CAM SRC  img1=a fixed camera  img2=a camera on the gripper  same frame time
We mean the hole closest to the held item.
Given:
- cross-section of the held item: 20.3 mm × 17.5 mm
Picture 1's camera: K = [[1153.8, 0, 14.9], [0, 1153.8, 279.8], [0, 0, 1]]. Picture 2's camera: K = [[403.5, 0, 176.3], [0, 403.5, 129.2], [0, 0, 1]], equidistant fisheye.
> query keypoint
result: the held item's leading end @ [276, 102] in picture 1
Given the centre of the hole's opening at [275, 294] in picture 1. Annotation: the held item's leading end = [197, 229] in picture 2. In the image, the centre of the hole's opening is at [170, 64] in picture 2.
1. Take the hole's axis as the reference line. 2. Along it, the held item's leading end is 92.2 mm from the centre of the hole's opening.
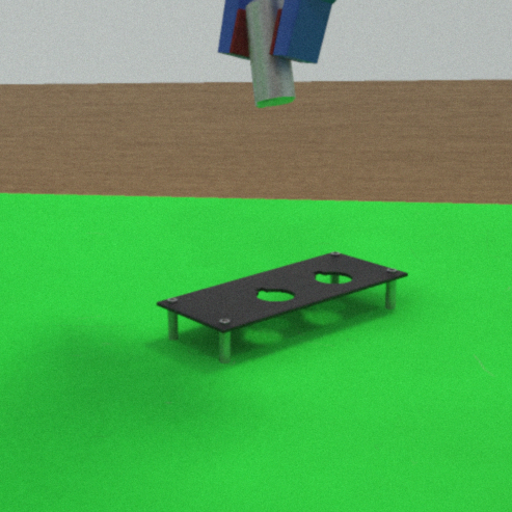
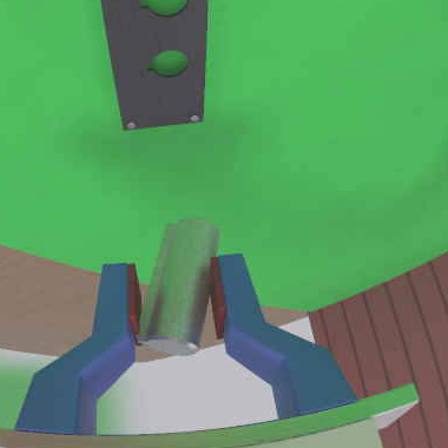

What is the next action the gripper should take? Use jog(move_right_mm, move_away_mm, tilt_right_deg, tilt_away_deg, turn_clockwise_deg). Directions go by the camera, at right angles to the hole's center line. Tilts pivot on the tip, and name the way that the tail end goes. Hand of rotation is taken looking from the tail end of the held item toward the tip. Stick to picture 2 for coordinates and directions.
jog(1.0, 0.4, 18, 11, 0)
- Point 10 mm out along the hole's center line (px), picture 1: [275, 275]
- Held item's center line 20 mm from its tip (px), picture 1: [271, 59]
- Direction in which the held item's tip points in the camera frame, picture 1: [0.11, 0.99, -0.04]
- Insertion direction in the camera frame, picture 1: [0.06, 0.95, 0.32]
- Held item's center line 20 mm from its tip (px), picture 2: [187, 276]
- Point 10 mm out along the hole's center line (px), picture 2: [172, 77]
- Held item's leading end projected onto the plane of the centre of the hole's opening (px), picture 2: [168, 64]
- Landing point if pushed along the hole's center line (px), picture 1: [274, 294]
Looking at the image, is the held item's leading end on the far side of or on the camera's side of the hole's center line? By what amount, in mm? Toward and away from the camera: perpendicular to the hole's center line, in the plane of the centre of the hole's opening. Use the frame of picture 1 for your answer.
1 mm to the far side
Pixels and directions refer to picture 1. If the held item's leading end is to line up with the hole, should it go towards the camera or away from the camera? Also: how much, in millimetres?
1 mm towards
